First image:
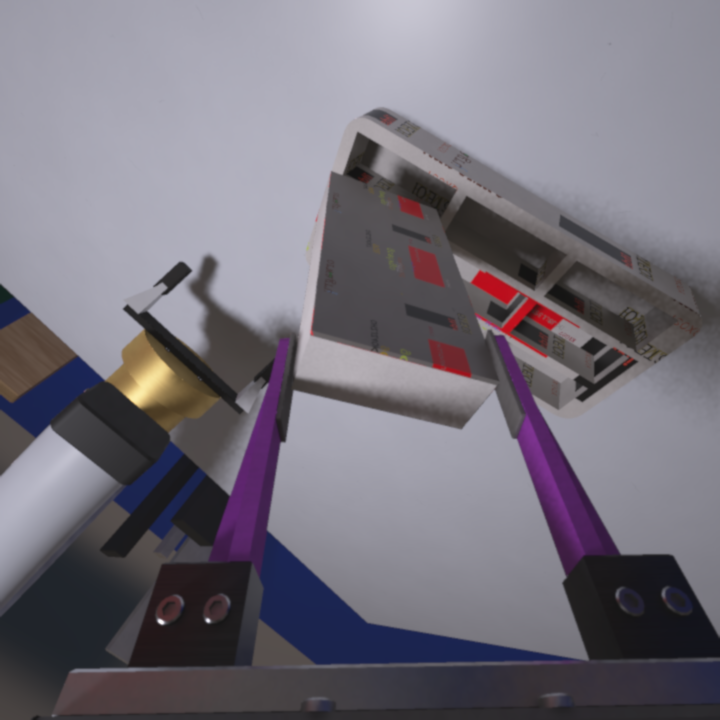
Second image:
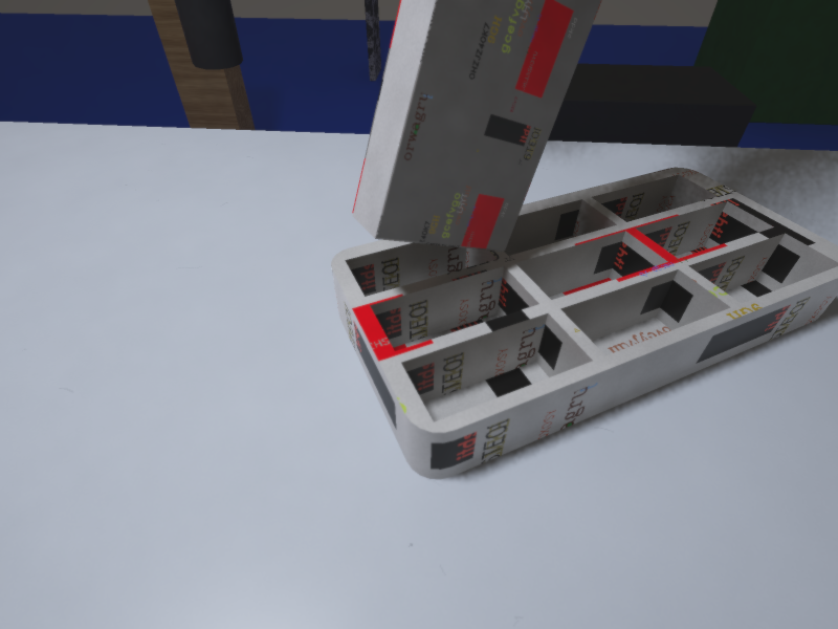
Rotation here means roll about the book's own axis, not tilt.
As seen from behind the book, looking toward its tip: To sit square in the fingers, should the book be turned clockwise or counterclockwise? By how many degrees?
21° counterclockwise
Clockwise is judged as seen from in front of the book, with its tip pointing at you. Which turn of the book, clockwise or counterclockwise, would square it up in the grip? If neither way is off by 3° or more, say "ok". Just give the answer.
clockwise
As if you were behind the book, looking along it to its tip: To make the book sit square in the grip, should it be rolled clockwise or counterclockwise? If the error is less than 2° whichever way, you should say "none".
counterclockwise
